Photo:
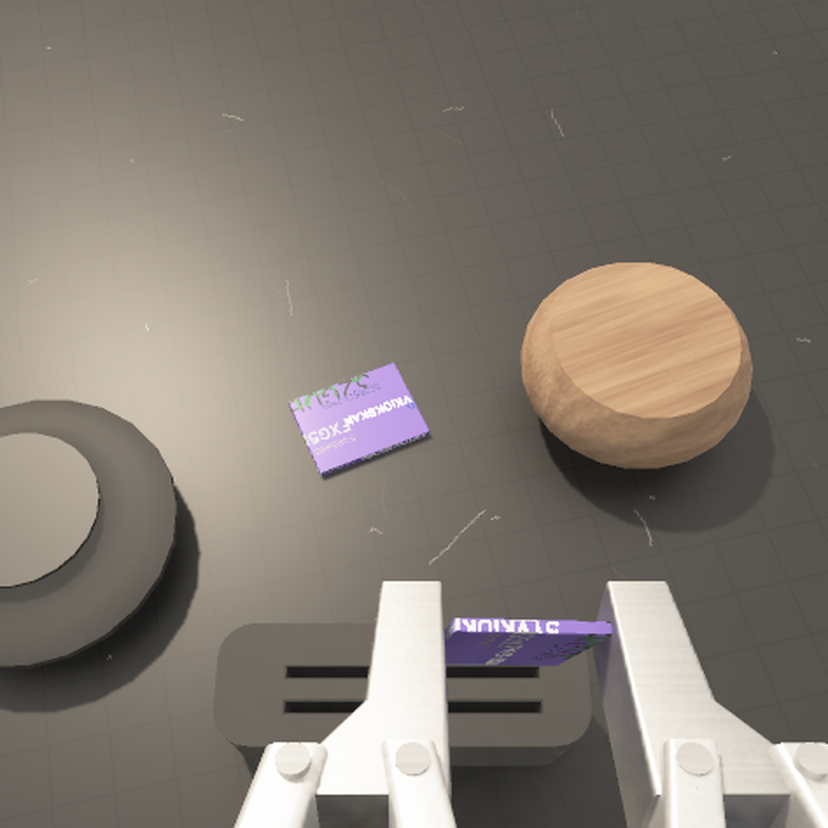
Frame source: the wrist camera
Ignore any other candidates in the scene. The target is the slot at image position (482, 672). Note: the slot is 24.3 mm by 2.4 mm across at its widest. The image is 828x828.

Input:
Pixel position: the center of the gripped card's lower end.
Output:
(491,659)

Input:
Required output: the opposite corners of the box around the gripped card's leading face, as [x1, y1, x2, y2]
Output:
[427, 652, 556, 666]

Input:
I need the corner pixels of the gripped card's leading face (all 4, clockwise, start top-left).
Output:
(427,652), (555,654), (556,666), (427,663)

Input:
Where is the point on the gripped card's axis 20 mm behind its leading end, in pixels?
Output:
(516,640)

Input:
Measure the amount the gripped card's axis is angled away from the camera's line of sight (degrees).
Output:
14.4

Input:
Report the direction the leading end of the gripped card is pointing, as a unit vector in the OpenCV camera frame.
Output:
[-0.10, 0.29, 0.95]

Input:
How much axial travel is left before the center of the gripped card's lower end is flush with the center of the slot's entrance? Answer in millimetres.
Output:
Can't tell exactly from nearly end-on: probably 11 to 31 mm. A look from the side would help.

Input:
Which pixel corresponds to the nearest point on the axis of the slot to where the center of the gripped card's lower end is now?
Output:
(493,639)

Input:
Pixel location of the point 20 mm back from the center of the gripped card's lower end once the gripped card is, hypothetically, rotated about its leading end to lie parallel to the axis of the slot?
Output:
(504,627)

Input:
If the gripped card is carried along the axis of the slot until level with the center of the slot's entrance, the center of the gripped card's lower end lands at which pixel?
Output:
(480,689)

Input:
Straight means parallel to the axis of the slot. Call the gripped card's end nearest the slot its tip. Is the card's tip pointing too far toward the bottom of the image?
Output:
No

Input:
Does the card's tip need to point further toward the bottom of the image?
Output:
Yes

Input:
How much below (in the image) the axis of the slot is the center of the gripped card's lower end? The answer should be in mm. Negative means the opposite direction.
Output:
+3.8

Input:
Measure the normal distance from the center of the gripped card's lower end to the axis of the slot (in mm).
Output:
3.8
